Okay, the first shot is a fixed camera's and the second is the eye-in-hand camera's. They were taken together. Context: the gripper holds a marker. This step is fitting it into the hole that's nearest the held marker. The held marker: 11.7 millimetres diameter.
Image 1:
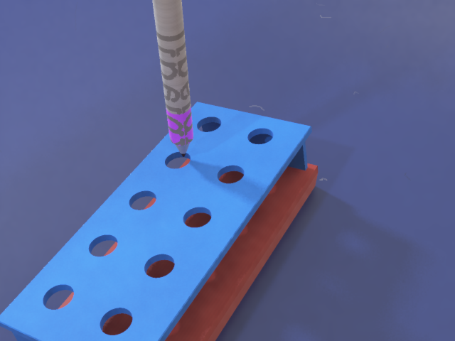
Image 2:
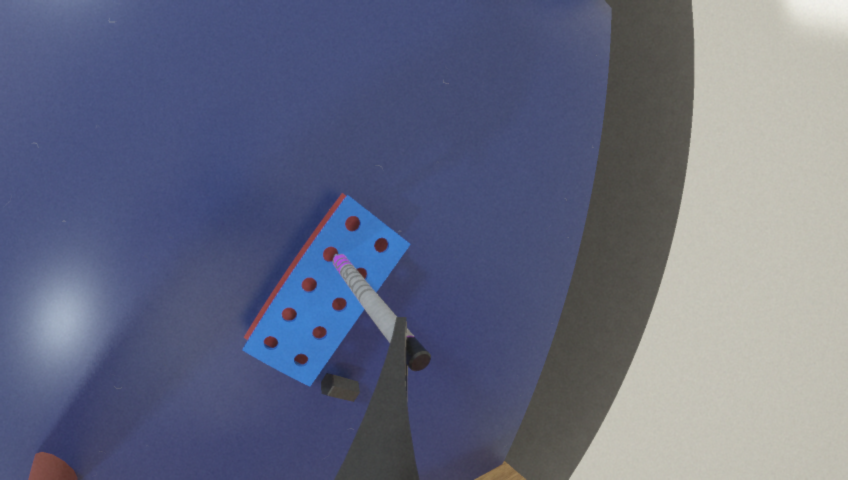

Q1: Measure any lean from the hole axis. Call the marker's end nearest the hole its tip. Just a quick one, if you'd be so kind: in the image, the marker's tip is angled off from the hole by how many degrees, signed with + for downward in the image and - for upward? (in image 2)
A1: -10°
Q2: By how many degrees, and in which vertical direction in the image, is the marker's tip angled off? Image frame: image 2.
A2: 10° up
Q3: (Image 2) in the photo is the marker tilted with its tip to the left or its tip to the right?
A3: left
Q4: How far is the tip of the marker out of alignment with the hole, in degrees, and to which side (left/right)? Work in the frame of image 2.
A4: 6 degrees, left
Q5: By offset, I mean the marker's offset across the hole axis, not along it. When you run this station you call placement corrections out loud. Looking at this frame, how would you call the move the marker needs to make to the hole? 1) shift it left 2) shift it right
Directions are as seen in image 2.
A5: 1
